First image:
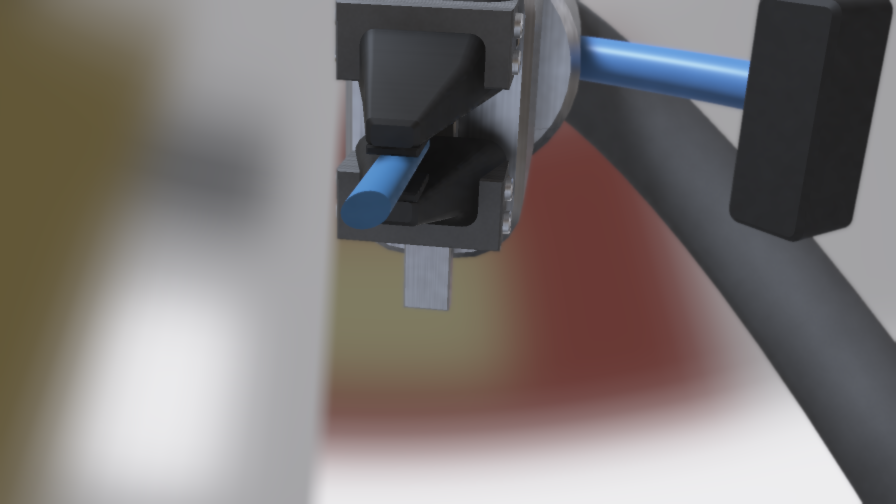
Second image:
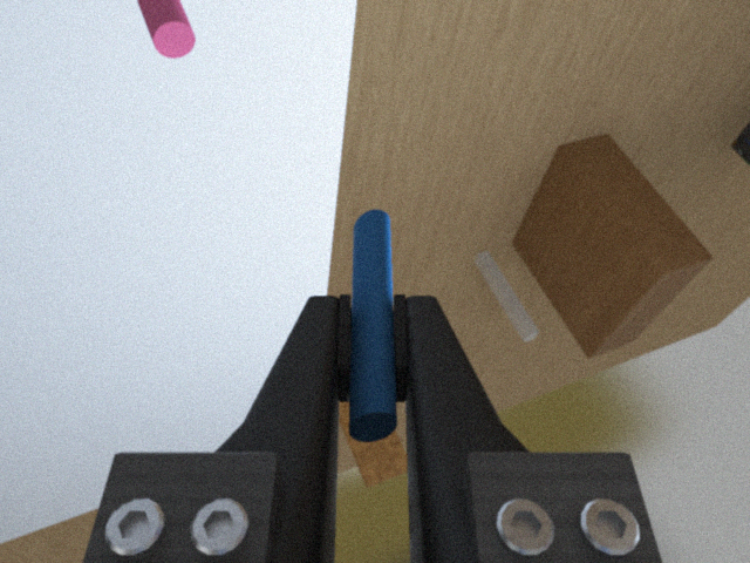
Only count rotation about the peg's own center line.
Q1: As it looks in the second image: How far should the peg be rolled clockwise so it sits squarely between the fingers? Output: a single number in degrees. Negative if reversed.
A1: -24
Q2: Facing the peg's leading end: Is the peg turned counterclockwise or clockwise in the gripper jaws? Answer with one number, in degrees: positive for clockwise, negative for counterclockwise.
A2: -24
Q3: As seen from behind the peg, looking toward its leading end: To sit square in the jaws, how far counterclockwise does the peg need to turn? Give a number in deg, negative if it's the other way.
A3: 24
